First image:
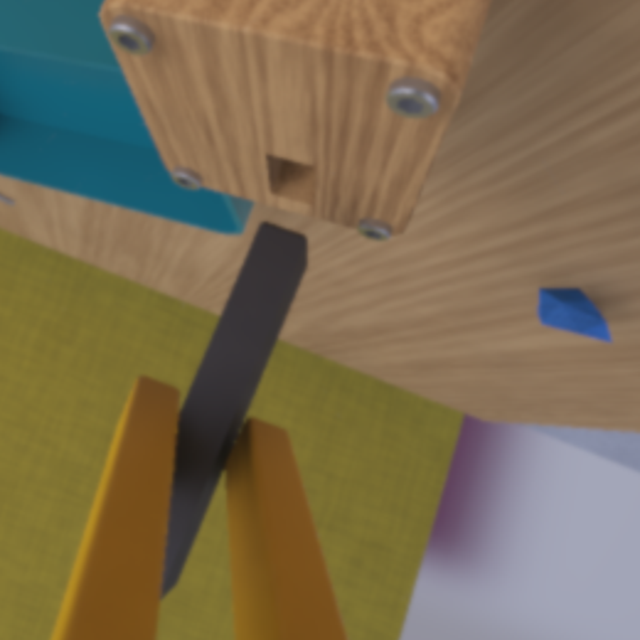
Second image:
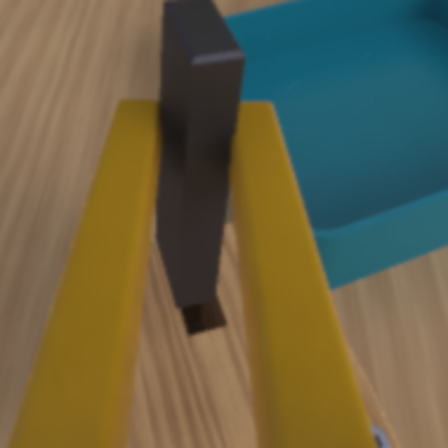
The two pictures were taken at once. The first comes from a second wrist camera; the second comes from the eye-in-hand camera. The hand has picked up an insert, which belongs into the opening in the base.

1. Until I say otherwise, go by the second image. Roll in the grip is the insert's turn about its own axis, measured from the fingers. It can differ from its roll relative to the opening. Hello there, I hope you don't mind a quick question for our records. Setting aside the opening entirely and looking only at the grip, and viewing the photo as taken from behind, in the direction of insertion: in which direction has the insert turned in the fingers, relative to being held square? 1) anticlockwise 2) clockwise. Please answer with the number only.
1

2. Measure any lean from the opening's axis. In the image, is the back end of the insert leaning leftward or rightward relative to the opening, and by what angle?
Rightward, 3°

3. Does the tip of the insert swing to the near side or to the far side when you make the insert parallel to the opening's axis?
Far side

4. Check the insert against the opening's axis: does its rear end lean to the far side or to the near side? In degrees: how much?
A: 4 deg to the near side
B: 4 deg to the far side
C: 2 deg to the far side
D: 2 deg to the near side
C

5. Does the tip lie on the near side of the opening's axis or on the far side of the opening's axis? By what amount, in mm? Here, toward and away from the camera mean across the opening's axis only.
1.6 mm to the near side

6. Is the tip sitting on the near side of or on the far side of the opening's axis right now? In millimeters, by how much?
1.6 mm to the near side
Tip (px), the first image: (286, 242)
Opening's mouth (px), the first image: (291, 181)
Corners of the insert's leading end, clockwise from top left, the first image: (266, 221), (304, 234), (304, 261), (270, 248)
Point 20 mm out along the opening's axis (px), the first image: (256, 280)
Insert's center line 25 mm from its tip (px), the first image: (233, 370)
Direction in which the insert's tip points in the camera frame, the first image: [0.40, -0.91, 0.14]
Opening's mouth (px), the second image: (196, 293)
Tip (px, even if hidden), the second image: (183, 269)
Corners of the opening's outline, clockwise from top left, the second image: (166, 263), (203, 254), (228, 325), (188, 336)
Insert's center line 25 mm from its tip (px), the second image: (189, 190)
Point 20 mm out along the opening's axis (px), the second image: (196, 239)
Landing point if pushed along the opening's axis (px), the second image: (183, 299)
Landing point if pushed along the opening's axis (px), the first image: (307, 184)
